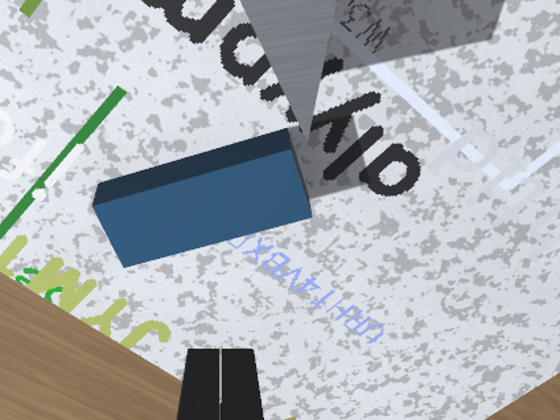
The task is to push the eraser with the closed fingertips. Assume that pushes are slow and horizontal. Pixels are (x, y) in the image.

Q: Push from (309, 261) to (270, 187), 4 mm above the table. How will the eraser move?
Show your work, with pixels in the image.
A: In the image, it goes mostly up.
The center of mass is at (203, 199).
The push's line passes right of the center of mass.
Pushing up, right of the center of mass, turns it counterclockwise.
Answer: It slides, and turns counterclockwise by about 25° (seen from above).
